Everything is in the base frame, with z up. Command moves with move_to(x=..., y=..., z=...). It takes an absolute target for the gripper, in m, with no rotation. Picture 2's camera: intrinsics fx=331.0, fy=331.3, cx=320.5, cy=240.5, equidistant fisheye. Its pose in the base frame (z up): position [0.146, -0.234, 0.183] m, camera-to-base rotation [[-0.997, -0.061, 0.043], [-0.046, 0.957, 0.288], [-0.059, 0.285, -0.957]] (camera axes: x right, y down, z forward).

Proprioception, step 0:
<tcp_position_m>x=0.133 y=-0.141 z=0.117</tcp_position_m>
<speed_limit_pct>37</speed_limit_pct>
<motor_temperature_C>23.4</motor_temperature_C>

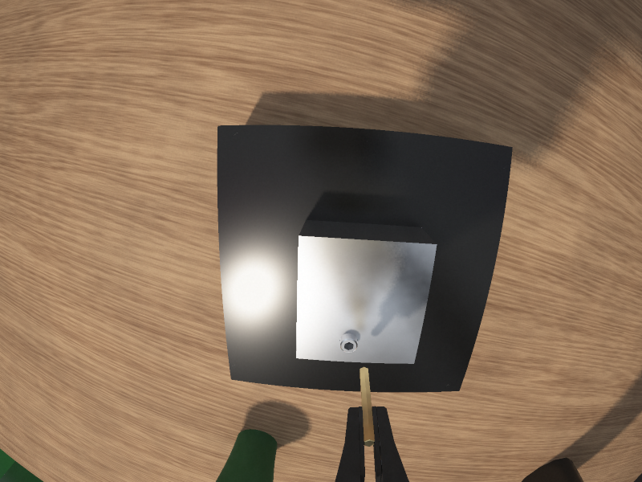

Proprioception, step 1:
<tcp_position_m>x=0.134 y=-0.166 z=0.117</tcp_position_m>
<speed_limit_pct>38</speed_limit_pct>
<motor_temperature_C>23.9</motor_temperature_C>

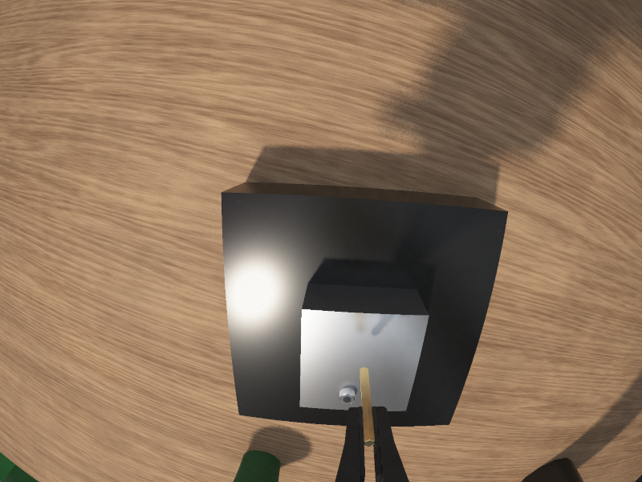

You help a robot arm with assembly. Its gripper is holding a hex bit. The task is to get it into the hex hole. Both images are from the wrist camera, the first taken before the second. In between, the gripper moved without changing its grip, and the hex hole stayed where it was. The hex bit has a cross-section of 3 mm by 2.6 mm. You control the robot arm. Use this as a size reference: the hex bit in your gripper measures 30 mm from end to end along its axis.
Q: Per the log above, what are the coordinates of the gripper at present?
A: x=0.134 y=-0.166 z=0.117
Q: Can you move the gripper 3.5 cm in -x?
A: move_to(x=0.099, y=-0.166, z=0.117)
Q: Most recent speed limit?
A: 38%
